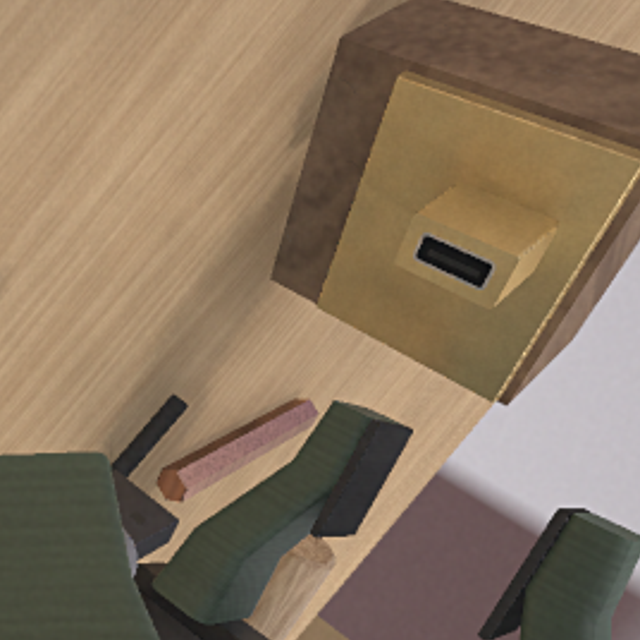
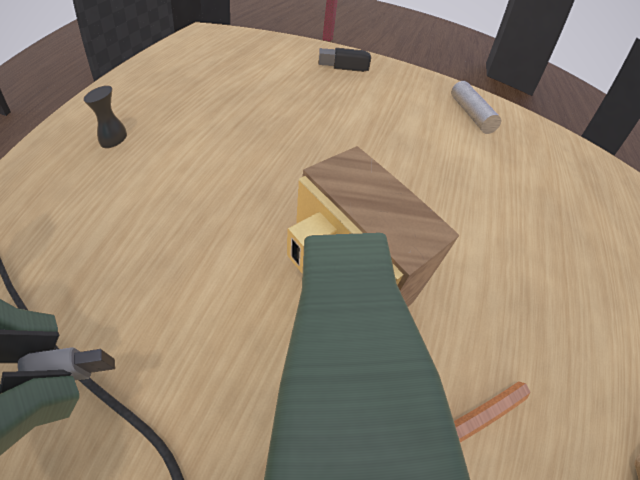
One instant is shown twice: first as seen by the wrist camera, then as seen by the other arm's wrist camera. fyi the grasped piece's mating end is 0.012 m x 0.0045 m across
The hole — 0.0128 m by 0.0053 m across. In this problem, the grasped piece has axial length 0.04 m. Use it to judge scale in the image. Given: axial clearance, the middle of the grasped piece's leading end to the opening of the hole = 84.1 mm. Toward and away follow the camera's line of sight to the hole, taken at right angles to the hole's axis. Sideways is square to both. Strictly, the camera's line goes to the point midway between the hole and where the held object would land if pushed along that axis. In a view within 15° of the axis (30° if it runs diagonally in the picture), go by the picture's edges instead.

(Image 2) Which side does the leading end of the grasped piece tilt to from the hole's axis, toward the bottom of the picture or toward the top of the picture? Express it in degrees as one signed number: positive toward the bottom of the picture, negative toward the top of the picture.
18

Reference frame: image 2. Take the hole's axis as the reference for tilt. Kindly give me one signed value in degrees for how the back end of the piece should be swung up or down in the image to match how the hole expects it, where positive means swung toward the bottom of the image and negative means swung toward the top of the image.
+18°
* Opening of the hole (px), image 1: (453, 261)
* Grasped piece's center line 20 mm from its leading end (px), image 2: (65, 365)
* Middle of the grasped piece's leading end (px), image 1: (142, 505)
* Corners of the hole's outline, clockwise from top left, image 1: (425, 234), (493, 265), (481, 288), (415, 257)
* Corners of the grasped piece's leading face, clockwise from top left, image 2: (100, 348), (114, 358), (115, 369), (101, 360)
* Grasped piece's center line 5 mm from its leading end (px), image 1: (120, 516)
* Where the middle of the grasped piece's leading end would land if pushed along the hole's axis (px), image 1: (450, 255)

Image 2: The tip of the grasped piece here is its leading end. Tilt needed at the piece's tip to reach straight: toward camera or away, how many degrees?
Away, 10°

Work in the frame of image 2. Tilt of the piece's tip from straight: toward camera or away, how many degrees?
Toward, 10°

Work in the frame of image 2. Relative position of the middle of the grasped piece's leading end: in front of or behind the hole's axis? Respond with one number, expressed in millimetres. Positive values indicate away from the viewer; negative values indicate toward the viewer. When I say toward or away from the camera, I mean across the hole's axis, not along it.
1.0

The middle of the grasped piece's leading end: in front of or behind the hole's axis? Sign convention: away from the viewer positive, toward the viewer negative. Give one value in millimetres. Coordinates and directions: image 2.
1.0
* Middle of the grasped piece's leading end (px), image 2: (108, 359)
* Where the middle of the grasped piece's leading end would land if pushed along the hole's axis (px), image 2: (294, 251)
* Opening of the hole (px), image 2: (295, 252)
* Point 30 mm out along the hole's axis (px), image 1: (360, 336)
